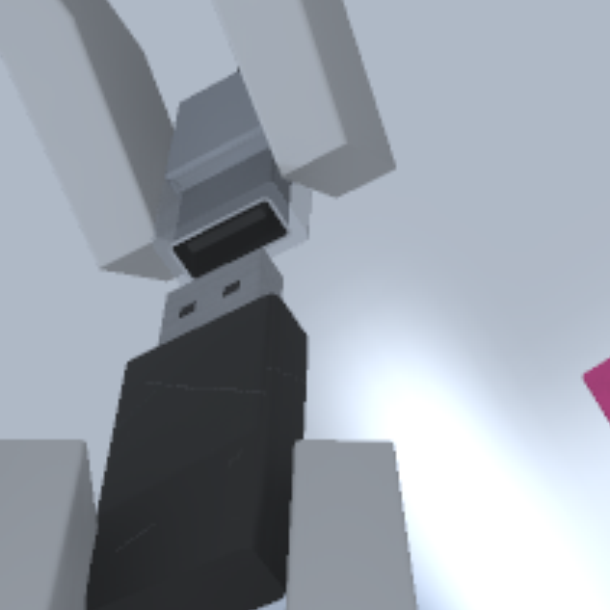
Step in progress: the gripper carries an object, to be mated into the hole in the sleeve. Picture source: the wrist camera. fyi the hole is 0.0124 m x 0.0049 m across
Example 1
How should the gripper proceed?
It's lined up and straight, so slide it straight in.
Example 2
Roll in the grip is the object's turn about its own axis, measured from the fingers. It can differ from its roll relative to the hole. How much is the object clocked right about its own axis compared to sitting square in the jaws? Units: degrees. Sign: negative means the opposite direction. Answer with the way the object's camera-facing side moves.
-29.0
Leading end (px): (224, 285)
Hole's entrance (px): (229, 240)
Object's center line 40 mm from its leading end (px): (193, 537)
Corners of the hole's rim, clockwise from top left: (170, 247), (266, 199), (289, 233), (194, 280)
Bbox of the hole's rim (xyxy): [170, 199, 289, 280]
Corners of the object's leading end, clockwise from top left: (165, 293), (262, 245), (284, 277), (188, 324)
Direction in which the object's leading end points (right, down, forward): [0.02, -0.64, 0.77]
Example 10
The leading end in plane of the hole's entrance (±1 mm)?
No
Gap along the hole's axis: 9.2 mm
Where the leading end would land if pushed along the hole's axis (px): (230, 240)
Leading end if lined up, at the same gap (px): (224, 285)
